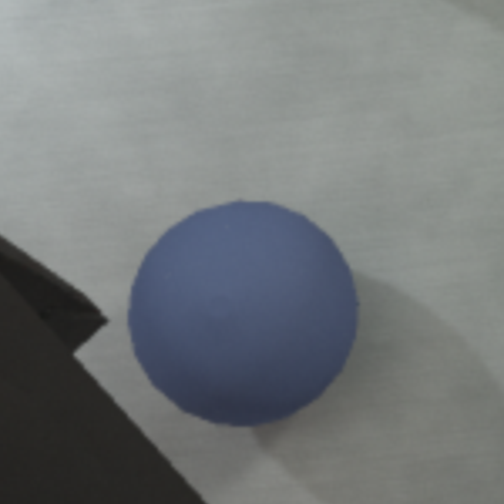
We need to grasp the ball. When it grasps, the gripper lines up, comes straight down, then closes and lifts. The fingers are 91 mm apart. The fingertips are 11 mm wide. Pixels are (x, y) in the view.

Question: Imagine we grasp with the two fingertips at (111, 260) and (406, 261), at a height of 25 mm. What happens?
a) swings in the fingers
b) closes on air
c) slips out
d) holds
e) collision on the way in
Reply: d
